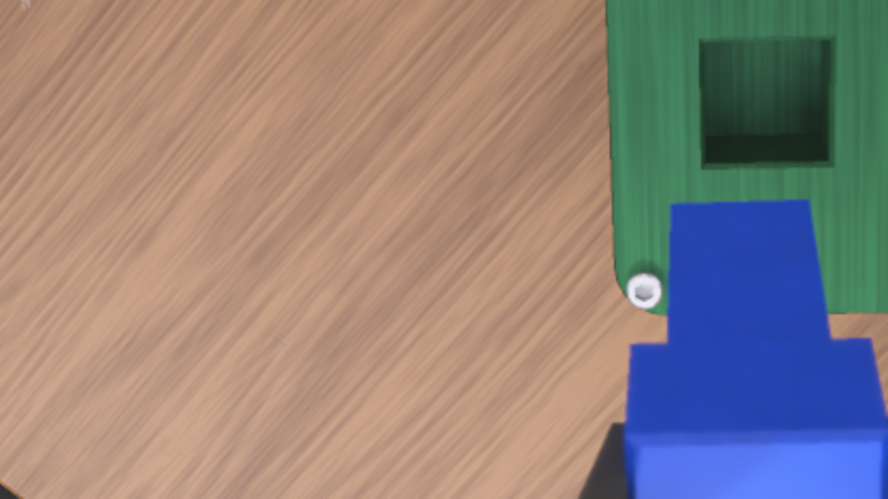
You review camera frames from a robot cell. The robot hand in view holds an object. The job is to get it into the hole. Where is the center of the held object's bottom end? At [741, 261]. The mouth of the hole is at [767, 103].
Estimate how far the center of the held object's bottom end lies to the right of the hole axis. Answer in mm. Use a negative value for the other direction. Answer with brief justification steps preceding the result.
Tip at [741, 261], hole at [767, 103]
Gap along the axis ≈ 51.7 mm
Pushed straight in, it lands at [732, 171]
Its miss has a component of 33.0 px to the left
Scale that way ≈ 5.7 px/mm
Offset = 33.0 / 5.7 = 5.8 mm
Final answer: -5.8
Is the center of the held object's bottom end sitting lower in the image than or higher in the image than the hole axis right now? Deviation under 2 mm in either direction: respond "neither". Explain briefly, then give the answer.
Tip at [741, 261], hole at [767, 103]
Gap along the axis ≈ 51.7 mm
Pushed straight in, it lands at [732, 171]
Its miss has a component of 68.4 px toward the bottom of the picture
Scale that way ≈ 5.52 px/mm
Offset = 68.4 / 5.52 = 12.4 mm
Final answer: lower
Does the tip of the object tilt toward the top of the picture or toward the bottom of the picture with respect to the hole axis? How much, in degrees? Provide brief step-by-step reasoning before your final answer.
Tip at [741, 261]
50 mm back along its center line: [752, 439]
If it were straight, that would be at [752, 391]
The difference has a component of 49.4 px toward the bottom of the picture
At about 7.71 px/mm, that's 49.4 / 7.71 = 6.4 mm
Its back end leans asin(6.4 / 50) = 7° that way, so its tip points toward the top of the picture
Final answer: up, 7°
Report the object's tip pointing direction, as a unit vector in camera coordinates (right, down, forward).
[0.04, -0.39, 0.92]
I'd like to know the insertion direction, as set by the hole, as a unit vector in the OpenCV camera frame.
[0.04, -0.27, 0.96]
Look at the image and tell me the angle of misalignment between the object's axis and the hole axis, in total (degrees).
7°
